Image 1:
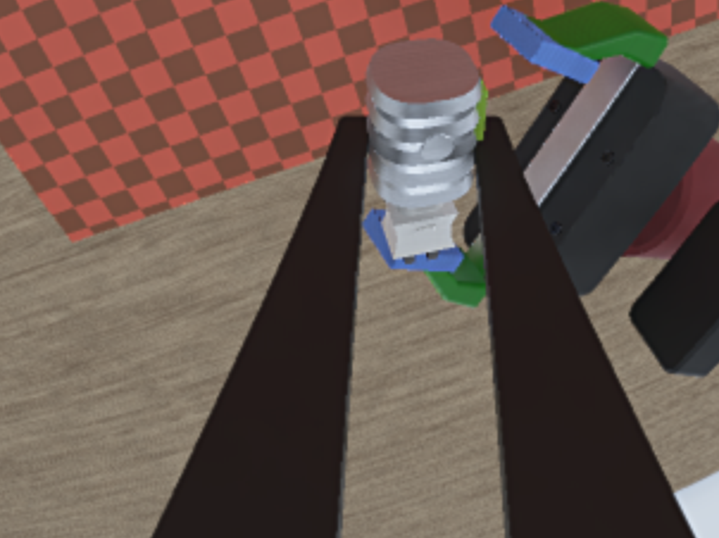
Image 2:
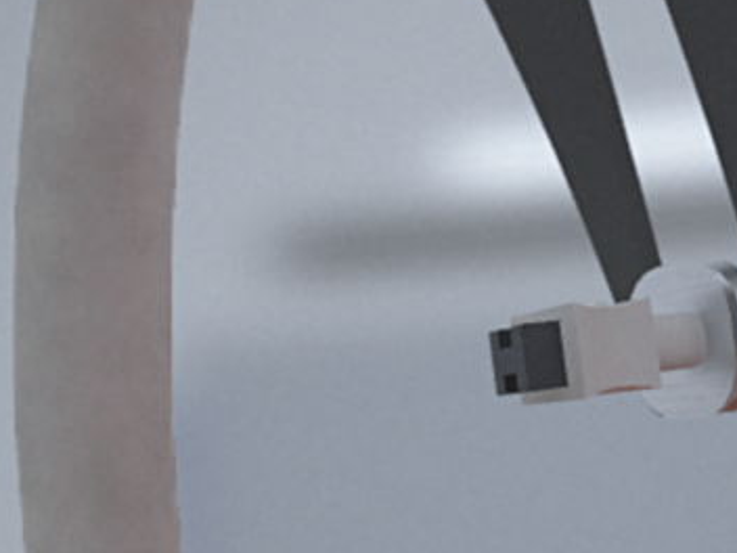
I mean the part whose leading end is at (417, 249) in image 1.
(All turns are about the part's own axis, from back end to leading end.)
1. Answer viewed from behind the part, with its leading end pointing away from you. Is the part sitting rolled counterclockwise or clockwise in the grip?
counterclockwise
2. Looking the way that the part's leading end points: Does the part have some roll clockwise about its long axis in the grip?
no
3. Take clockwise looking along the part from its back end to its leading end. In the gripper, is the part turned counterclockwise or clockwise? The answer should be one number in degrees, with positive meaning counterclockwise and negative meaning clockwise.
15
